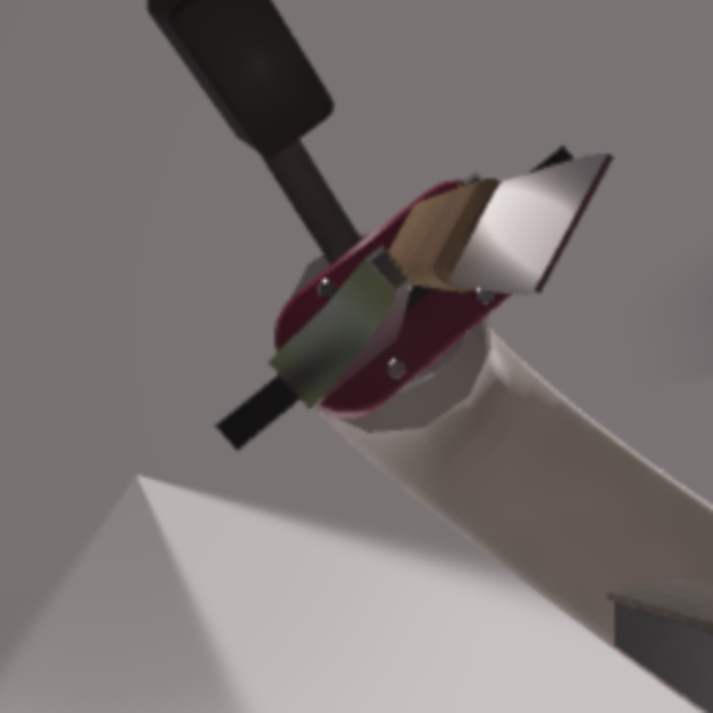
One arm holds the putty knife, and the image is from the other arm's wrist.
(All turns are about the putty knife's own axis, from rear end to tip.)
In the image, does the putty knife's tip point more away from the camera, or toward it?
toward
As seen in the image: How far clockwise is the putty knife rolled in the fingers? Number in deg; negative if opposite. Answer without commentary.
-22
